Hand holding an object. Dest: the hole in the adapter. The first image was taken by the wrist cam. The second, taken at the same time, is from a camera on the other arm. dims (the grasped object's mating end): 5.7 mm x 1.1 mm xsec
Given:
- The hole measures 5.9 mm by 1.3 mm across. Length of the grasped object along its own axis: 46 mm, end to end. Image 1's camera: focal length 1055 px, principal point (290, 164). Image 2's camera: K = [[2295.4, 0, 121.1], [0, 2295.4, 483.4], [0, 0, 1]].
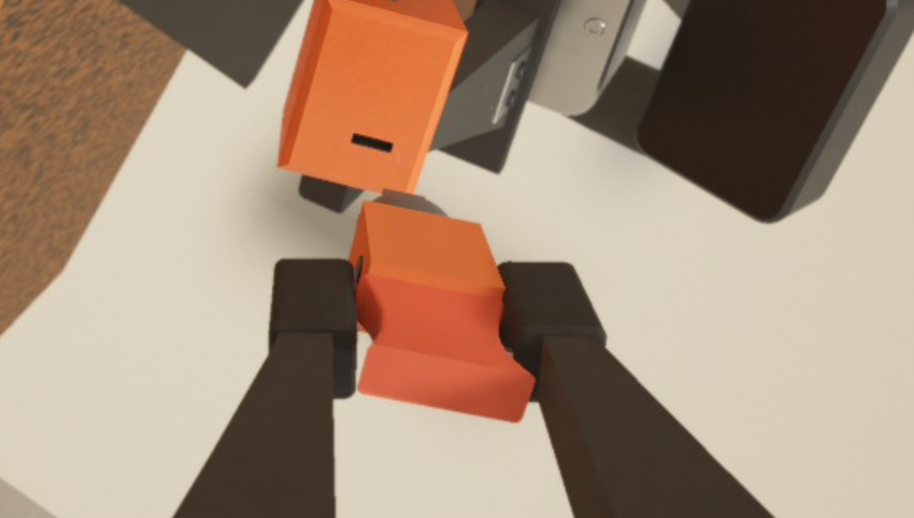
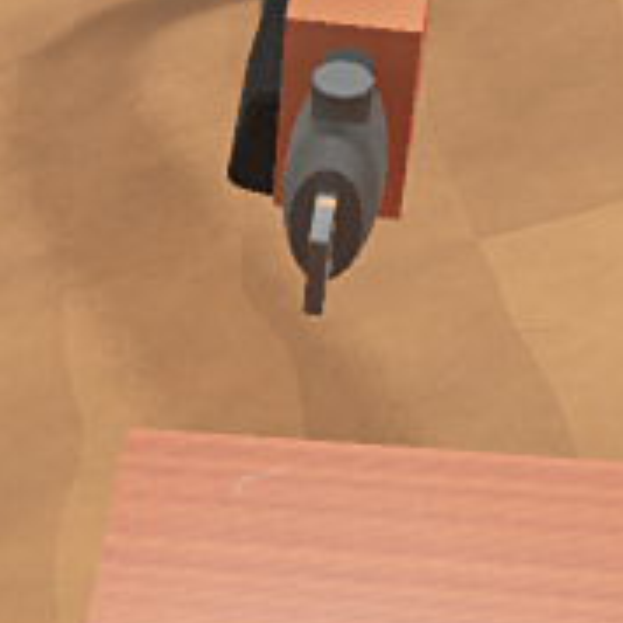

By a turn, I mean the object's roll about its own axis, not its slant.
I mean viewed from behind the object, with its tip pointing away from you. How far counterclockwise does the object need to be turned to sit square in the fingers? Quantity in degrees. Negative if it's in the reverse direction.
12
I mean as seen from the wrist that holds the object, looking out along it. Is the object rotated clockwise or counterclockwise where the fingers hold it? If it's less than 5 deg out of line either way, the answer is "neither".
clockwise
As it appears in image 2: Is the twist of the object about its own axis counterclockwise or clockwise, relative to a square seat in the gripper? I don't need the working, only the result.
counterclockwise
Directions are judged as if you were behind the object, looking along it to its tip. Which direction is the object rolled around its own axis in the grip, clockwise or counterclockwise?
clockwise
